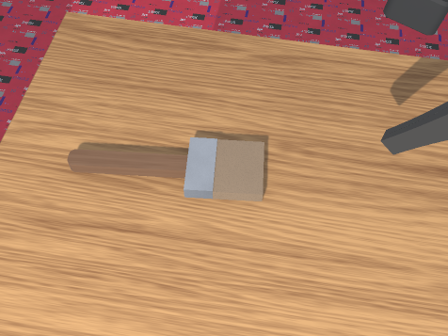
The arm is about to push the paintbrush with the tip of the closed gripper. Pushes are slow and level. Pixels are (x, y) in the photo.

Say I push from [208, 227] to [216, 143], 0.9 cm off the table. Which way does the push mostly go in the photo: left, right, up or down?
up

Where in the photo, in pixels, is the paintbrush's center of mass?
[190, 166]

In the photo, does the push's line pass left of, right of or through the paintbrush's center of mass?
Right of it

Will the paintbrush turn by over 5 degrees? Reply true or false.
true
